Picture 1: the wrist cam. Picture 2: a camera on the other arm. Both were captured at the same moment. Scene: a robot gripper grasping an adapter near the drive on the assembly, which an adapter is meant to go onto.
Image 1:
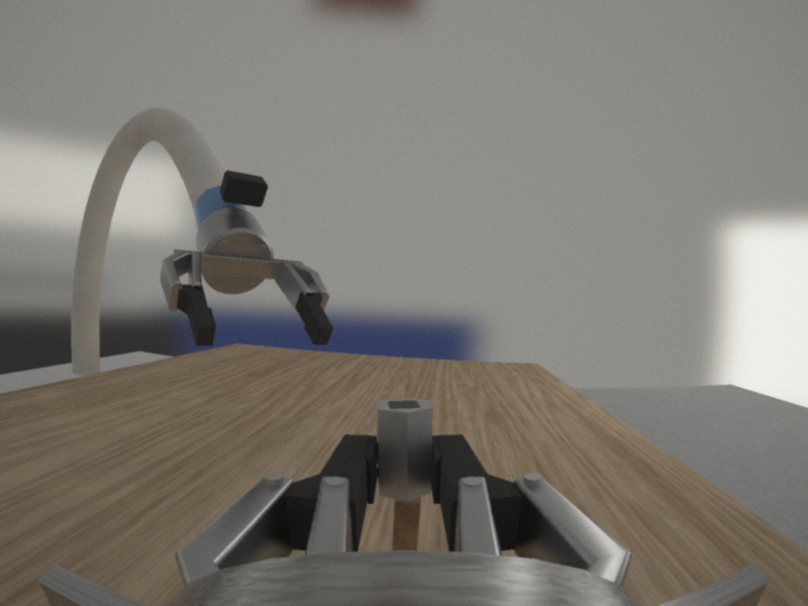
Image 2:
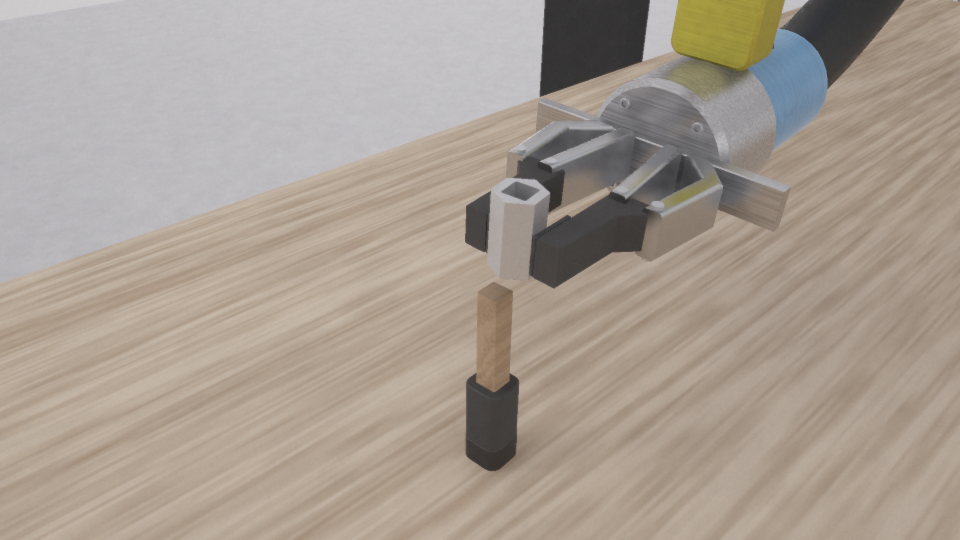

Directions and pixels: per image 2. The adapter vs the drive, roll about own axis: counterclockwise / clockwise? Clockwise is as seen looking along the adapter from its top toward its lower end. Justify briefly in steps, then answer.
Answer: Across its lower end, its midline runs from (494, 258) to (535, 274)
Matched to the drive, that would run from (496, 256) to (533, 276)
So it's rolled about 7° counterclockwise
Final answer: Counterclockwise
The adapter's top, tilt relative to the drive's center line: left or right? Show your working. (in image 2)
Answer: Lower end at (514, 266)
30 mm back along its center line: (520, 192)
If it were straight, that would be at (517, 190)
The difference has a component of 2.7 px right
At about 2.99 px/mm, that's 2.7 / 2.99 = 0.9 mm
Its top leans asin(0.9 / 30) = 2° that way, so its lower end points left
Final answer: Right
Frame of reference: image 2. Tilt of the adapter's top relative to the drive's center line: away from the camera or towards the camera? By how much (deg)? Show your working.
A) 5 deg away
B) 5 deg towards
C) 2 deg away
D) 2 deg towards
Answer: Lower end at (514, 266)
30 mm back along its center line: (520, 192)
If it were straight, that would be at (517, 190)
The difference has a component of 1.7 px towards the camera
At about 1.35 px/mm, that's 1.7 / 1.35 = 1.3 mm
Its top leans asin(1.3 / 30) = 2° that way, so its lower end points away from the camera
Final answer: D
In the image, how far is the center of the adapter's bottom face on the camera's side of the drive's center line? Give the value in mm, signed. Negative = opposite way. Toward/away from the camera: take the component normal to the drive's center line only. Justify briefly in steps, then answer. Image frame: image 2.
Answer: Image 2: lower end at (514, 266), drive at (495, 291)
Image 1: lower end at (403, 488), drive at (407, 496)
Let g be the gap along the axis, d the offset away from image 2's camera, and s the offset to the right in image 2
s ≈ 6.6 mm
In image 2 it looks 9.3 mm out along the axis: 0.83 g + 0.56 d - 0.01 s = 9.3
In image 1 it looks 2.7 mm out along the axis: 0.87 g - 0.37 d - 0.32 s = 2.7
Solving: g = 7.8 mm, d = 5.2 mm
Final answer: -5.2
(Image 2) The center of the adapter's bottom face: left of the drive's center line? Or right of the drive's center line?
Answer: Right
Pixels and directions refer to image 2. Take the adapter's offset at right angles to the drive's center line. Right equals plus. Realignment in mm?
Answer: -6.6 mm
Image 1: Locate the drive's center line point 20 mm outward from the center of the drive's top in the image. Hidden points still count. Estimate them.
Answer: (410, 447)
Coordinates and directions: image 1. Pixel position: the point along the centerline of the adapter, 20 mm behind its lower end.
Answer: (403, 435)
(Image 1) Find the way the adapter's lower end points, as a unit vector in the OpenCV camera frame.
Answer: [0.00, 1.00, 0.00]
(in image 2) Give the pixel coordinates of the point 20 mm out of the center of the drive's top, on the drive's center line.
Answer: (496, 243)
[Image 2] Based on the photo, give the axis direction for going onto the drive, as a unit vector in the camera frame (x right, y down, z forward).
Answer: [-0.01, 0.84, 0.54]
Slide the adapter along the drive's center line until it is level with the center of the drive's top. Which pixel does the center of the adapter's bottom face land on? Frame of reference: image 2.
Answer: (513, 284)
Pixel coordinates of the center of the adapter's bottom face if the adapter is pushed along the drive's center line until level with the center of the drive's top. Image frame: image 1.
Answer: (402, 507)
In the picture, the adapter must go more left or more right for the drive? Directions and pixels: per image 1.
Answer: More right
